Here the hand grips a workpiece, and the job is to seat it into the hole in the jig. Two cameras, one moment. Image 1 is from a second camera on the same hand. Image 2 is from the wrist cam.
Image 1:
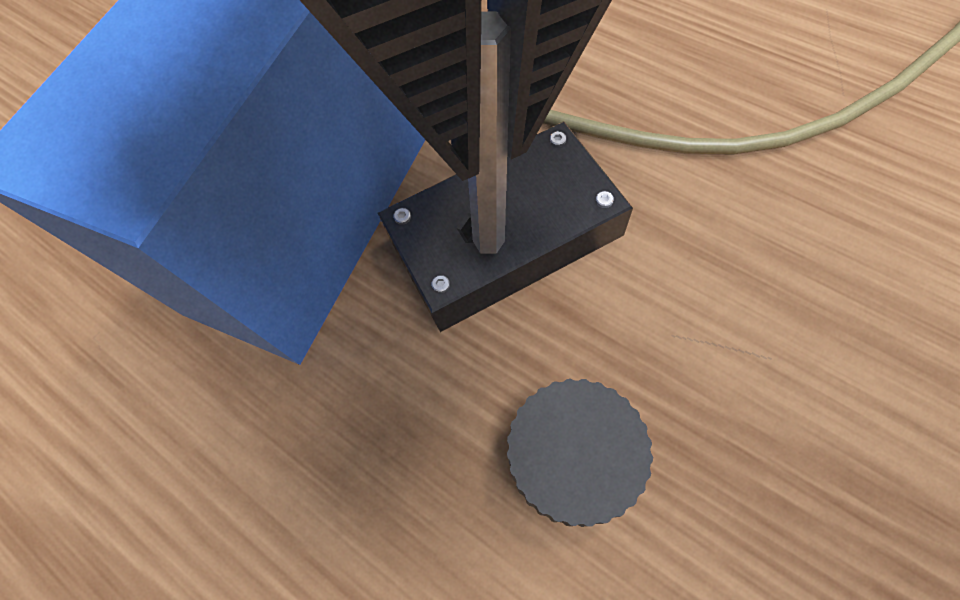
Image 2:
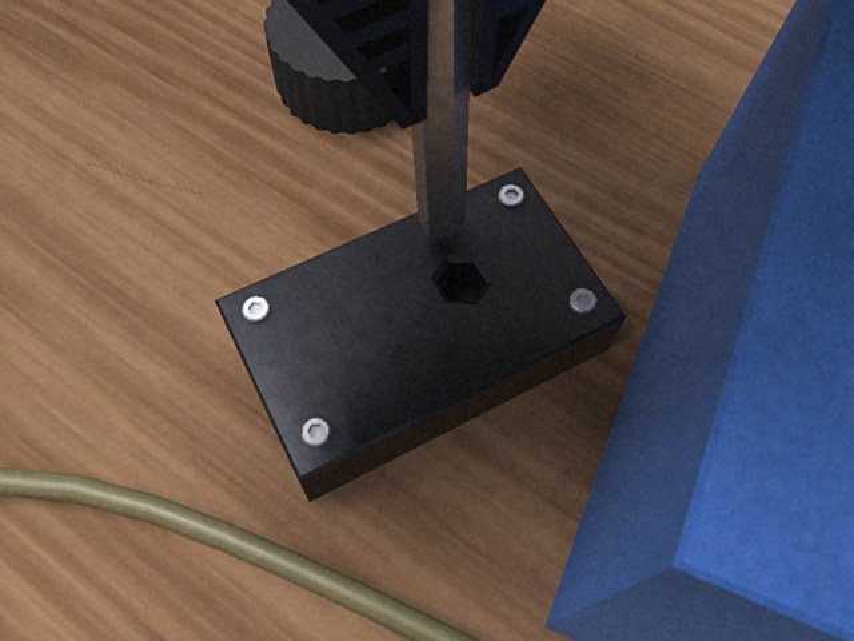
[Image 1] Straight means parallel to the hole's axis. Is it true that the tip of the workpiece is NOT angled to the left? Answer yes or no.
no
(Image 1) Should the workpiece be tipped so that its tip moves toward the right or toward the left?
Its tip should move toward the right.
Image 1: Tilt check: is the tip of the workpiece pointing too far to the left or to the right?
left
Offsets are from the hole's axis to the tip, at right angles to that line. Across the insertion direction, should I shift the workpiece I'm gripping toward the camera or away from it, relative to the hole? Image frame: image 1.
I should shift it away from the camera.
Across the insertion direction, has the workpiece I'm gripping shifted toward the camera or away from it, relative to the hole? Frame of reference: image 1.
It has shifted toward the camera.
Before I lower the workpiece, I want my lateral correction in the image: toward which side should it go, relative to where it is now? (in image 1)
The left.
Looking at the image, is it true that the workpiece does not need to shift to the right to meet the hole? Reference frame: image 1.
Yes
